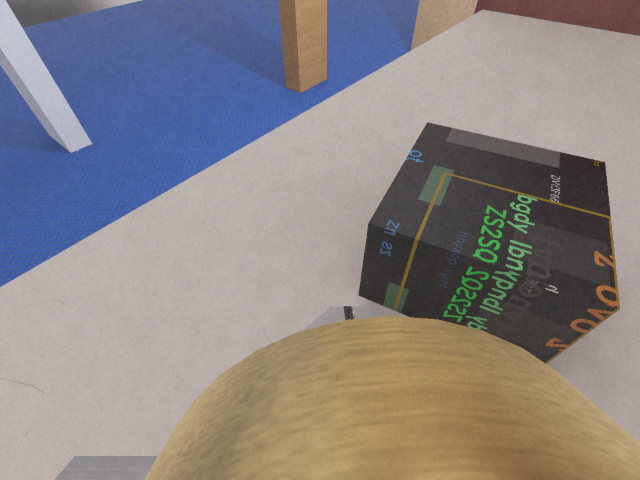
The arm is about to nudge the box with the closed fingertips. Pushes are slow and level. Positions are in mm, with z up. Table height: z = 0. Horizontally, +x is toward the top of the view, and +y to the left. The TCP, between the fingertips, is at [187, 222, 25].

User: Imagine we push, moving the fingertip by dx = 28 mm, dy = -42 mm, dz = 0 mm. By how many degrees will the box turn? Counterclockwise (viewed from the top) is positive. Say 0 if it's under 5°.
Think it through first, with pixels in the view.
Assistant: The push goes from [347, 318] to [431, 265].
In the view, it goes mostly right.
The center of mass is at [475, 231]. Projected to the push's height, it's at [473, 235].
The push's line passes through the center of mass.
Pushing right, through the center of mass, slides it with almost no turn.
Answer: 0

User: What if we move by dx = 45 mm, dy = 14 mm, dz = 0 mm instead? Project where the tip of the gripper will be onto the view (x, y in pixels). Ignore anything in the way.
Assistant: [314, 240]

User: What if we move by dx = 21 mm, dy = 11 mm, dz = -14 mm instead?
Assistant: [321, 295]

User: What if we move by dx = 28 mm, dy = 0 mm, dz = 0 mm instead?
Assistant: [343, 265]

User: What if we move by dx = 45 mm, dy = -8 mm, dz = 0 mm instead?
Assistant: [357, 239]

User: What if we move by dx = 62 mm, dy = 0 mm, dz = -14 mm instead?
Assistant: [340, 233]

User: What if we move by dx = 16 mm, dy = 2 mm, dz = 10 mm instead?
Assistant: [341, 273]
